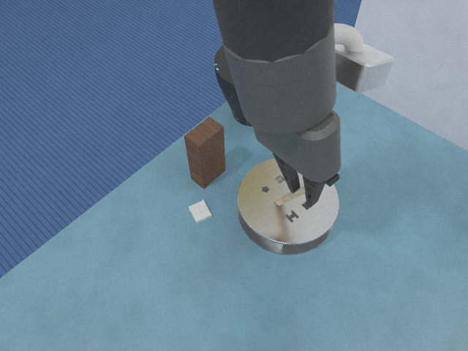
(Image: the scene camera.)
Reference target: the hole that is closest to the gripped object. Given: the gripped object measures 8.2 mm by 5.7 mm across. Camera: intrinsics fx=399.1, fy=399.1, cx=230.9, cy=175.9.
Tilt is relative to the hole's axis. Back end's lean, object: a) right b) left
a
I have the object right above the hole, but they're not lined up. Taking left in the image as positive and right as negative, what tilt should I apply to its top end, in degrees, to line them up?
17.6°
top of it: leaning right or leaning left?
right
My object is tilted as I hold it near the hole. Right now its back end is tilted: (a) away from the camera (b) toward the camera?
b
